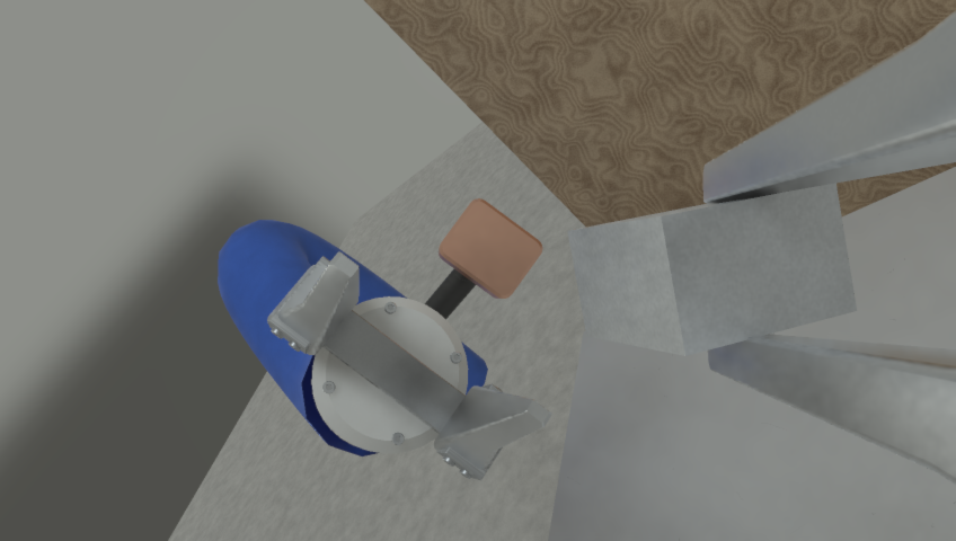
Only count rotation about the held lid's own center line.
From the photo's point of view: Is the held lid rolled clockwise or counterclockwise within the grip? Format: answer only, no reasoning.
counterclockwise
